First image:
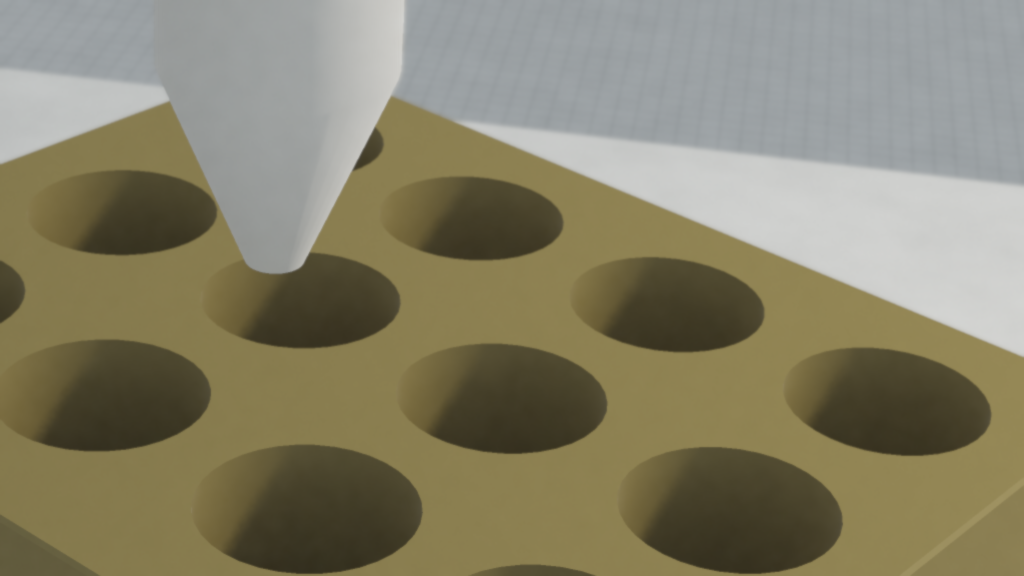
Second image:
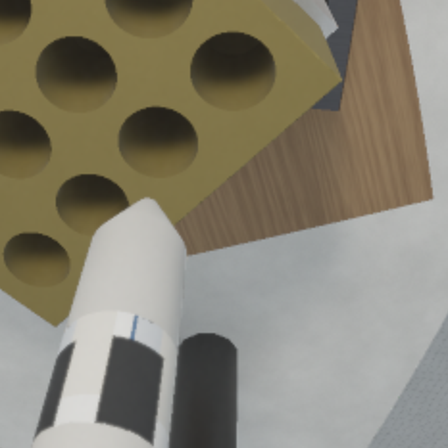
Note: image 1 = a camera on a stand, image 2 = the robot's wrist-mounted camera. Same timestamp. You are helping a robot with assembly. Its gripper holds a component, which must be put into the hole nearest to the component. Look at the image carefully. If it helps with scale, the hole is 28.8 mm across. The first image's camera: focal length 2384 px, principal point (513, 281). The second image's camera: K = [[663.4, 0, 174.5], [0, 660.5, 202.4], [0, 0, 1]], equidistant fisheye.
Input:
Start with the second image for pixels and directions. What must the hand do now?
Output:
Move the component 1.0 mm left and 4.6 mm toward the camera. Then push it straight in.
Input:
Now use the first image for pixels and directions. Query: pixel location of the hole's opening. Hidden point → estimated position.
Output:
(307, 506)
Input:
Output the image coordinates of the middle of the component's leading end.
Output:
(274, 259)
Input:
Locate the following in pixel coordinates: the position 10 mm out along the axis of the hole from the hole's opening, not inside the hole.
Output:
(309, 438)
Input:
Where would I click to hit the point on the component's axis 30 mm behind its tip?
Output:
(279, 22)
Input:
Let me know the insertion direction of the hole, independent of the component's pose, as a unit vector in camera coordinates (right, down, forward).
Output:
[-0.07, 0.88, 0.47]
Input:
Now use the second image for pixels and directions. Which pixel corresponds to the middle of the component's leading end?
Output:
(147, 207)
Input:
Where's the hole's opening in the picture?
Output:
(157, 143)
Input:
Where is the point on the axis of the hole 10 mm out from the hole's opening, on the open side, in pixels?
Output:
(155, 156)
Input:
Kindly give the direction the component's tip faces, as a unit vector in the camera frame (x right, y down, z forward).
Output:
[0.08, -0.54, 0.84]
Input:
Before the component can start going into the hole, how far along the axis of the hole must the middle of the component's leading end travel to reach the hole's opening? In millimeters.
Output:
34.8 mm
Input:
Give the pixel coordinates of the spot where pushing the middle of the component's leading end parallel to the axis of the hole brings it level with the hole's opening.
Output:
(158, 154)
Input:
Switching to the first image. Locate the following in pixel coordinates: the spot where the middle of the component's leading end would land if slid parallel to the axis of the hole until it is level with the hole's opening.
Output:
(269, 506)
